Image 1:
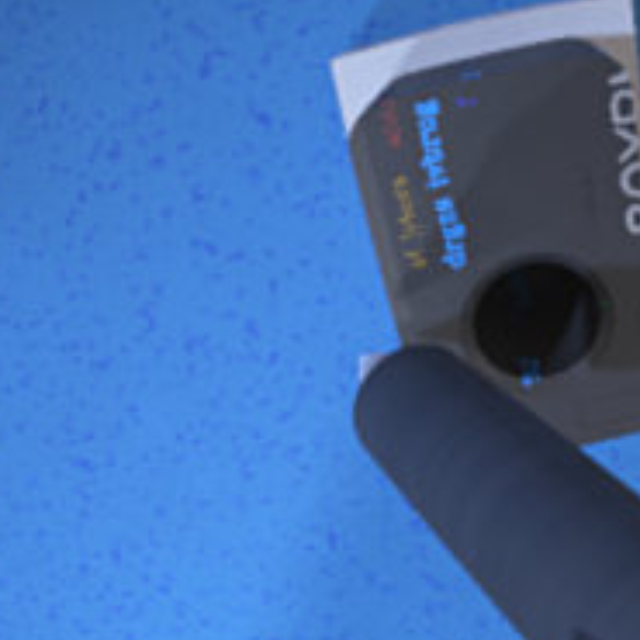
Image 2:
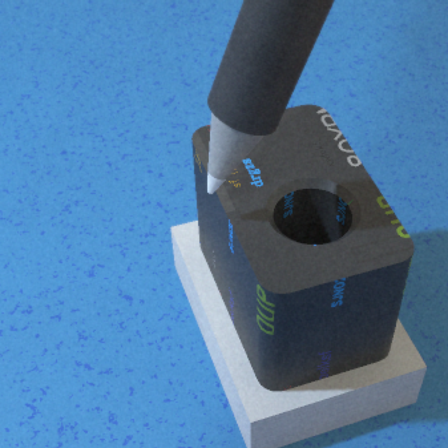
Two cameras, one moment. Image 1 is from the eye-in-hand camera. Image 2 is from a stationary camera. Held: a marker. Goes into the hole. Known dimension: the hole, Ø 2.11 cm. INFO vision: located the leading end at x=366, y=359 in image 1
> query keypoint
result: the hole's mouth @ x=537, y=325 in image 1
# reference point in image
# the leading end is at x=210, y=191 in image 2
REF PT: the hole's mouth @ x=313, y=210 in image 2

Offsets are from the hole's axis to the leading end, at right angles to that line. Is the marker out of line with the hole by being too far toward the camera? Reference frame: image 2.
Yes
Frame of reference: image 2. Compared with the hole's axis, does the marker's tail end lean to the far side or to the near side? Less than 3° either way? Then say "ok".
Far side
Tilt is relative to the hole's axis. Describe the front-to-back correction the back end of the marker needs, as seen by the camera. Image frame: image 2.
Leaning toward the camera
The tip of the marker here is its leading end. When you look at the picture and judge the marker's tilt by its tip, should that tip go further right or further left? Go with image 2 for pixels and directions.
The tip should go further right.
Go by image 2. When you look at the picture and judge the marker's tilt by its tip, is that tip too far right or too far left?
The tip is too far left.
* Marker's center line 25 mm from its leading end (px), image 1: x=417, y=408
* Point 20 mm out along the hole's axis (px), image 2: x=318, y=150
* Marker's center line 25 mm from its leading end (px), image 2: x=244, y=108
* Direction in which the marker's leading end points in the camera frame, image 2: [-0.38, 0.66, 0.65]
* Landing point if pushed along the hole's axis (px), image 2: x=211, y=219
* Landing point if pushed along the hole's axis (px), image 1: x=371, y=337
